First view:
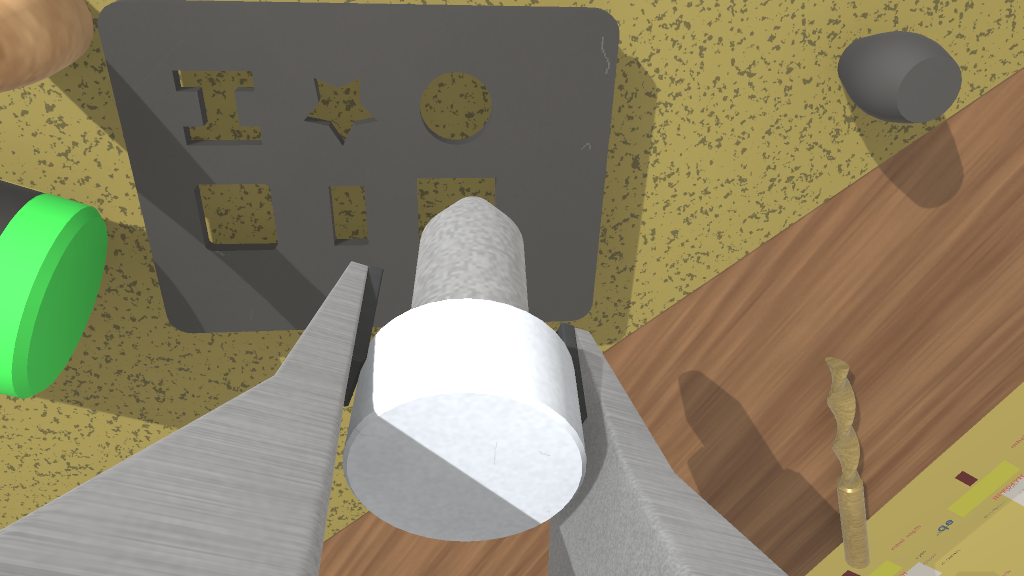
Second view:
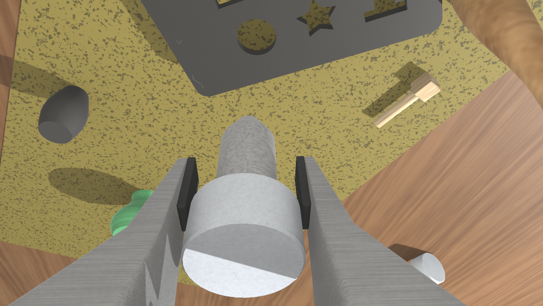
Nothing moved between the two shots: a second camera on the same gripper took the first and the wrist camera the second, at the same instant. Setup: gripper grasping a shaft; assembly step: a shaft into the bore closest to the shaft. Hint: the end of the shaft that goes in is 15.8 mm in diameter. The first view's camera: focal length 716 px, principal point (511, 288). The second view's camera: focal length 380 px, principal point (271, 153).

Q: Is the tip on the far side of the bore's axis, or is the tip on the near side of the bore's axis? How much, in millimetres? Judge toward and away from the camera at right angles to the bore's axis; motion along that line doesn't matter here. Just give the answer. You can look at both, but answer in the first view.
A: far side, 2.3 mm
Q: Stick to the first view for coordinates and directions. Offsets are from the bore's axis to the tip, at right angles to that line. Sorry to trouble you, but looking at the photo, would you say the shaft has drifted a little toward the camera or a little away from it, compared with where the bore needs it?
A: away
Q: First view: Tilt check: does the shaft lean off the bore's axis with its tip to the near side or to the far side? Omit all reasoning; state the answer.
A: near side
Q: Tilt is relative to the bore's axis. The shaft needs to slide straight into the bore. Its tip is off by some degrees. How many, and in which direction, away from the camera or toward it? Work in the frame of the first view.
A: 8 degrees, toward the camera.
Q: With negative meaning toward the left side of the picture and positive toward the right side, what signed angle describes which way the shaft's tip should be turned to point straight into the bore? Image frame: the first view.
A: -6°
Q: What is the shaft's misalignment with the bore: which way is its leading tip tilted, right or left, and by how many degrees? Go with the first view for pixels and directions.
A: Right, 6 degrees
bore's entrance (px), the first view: (456, 109)
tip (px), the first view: (472, 215)
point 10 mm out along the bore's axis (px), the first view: (458, 122)
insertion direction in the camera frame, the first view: [-0.11, -0.49, 0.87]
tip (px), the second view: (248, 125)
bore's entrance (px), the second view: (256, 37)
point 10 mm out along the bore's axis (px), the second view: (255, 51)
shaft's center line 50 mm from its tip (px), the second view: (243, 258)
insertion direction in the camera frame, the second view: [0.00, -0.74, 0.67]
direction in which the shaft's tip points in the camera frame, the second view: [-0.03, -0.61, 0.79]
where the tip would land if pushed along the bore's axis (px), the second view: (253, 33)
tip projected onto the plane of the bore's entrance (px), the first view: (457, 119)
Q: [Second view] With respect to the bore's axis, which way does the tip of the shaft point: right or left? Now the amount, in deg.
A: left, 1°
